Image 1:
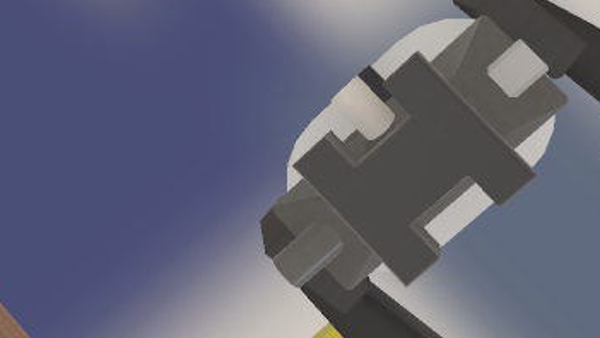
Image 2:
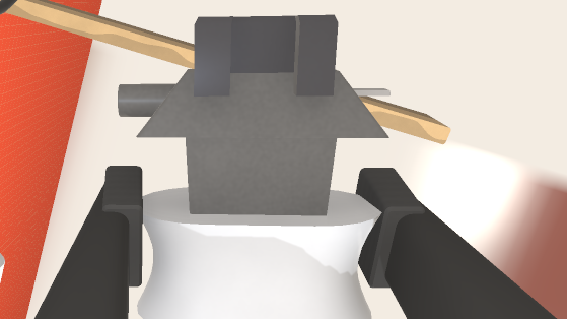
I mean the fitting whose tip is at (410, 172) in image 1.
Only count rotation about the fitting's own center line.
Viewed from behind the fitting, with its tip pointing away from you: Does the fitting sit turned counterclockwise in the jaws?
Yes
